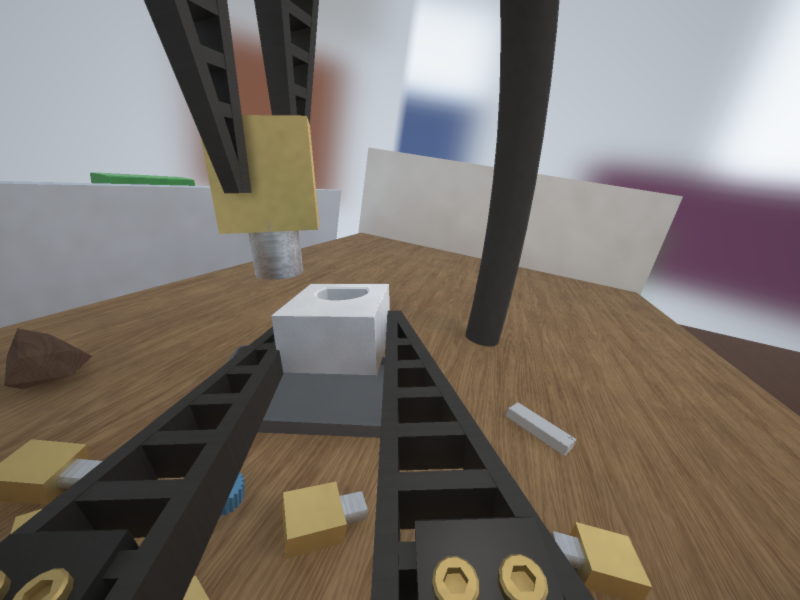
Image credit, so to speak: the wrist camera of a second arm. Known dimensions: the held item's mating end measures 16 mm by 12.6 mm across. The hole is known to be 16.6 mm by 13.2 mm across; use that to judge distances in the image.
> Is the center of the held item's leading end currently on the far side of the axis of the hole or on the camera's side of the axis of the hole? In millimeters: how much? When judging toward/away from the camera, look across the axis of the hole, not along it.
16 mm to the far side

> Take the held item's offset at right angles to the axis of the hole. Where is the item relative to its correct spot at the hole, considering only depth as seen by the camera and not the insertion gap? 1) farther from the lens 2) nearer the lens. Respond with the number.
1

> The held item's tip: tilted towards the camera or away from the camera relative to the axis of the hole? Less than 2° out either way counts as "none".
none

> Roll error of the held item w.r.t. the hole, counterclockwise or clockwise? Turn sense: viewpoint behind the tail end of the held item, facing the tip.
Counterclockwise

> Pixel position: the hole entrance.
(342, 291)

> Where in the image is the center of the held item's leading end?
(280, 274)

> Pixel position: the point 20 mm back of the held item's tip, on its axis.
(271, 215)

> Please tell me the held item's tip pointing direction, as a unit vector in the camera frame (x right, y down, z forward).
[0.02, 0.95, 0.32]

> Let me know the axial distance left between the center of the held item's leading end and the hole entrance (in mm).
4

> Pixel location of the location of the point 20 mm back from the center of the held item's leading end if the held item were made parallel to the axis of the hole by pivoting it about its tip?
(271, 215)

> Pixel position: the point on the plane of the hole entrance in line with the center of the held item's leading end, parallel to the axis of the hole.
(281, 284)
